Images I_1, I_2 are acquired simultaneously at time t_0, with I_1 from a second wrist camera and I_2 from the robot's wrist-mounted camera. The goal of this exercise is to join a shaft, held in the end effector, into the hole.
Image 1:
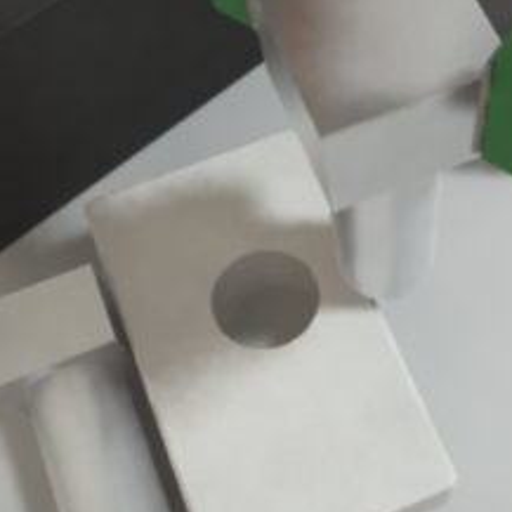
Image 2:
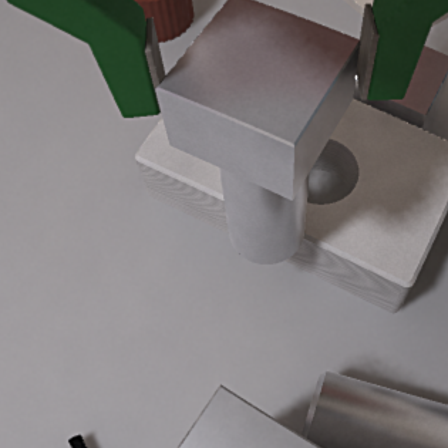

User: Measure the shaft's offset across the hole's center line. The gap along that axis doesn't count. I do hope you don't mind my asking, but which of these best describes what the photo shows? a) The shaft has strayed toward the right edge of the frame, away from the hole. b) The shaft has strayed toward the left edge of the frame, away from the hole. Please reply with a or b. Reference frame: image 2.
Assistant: b

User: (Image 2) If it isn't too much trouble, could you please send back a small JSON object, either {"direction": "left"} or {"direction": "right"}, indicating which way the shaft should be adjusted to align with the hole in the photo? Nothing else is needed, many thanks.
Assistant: {"direction": "right"}

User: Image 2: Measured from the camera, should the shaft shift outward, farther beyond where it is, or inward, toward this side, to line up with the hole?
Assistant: Outward

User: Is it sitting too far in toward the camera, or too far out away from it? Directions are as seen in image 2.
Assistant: Too far in toward the camera
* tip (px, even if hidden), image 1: [385, 258]
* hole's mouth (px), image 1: [265, 298]
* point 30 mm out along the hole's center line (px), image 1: [247, 249]
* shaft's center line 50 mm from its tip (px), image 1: [382, 158]
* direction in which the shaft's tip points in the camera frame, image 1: [0.00, 0.35, 0.94]
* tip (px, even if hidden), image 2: [266, 232]
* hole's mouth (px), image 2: [319, 169]
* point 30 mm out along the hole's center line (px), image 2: [324, 124]
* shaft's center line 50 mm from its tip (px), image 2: [264, 156]
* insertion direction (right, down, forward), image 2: [0.00, 0.35, 0.94]
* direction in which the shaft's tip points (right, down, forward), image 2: [0.00, 0.35, 0.94]
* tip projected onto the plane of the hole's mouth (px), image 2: [266, 237]
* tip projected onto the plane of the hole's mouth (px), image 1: [385, 265]
